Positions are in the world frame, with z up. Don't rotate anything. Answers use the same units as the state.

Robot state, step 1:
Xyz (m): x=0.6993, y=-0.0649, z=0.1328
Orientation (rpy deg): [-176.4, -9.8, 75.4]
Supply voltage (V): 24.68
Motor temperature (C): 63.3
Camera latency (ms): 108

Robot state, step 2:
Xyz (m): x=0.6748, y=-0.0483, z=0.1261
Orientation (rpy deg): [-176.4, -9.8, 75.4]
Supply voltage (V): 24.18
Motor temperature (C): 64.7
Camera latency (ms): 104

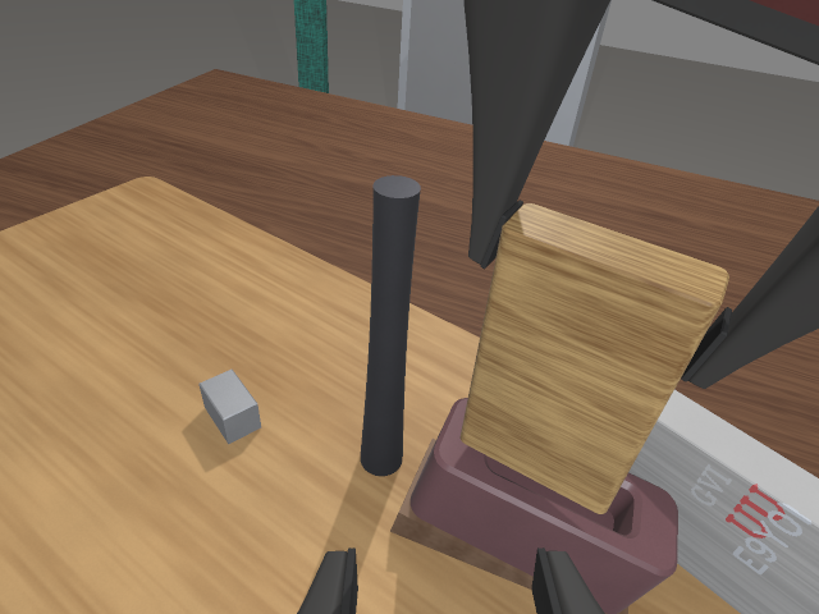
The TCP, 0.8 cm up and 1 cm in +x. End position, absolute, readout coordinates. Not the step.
x=0.6848, y=-0.0483, z=0.1341
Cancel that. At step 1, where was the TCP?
x=0.6993, y=-0.0649, z=0.1328
